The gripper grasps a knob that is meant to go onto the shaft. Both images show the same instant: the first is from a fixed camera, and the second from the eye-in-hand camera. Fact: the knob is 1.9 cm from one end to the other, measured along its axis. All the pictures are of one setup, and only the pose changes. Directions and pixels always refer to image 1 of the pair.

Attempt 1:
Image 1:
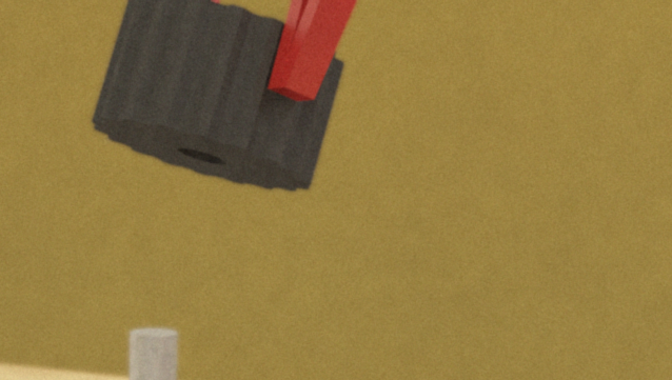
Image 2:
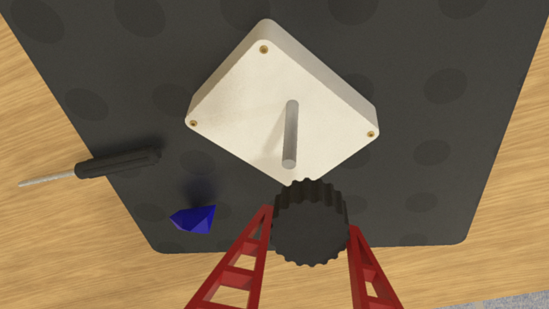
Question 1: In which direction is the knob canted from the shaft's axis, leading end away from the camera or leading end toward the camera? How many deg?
toward, 14°

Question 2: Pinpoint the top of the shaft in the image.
x=153, y=332

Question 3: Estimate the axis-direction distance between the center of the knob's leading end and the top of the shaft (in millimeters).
28.2 mm

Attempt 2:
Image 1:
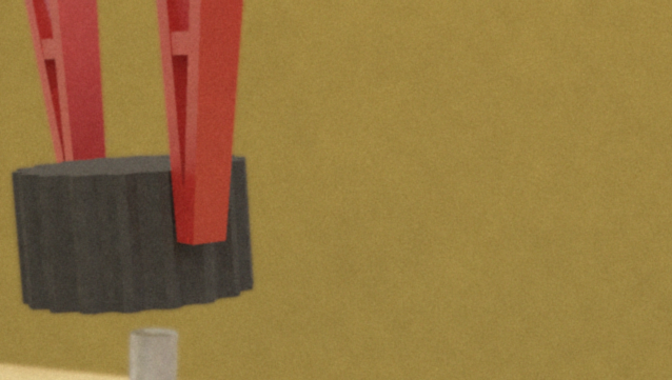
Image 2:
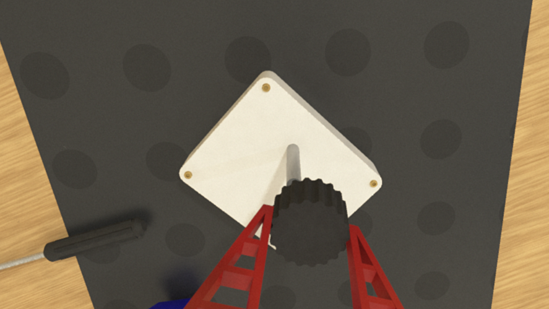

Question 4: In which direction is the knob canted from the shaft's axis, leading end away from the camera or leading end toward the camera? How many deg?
0°

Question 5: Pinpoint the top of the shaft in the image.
x=153, y=332

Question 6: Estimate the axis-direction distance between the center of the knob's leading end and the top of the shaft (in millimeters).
8.0 mm
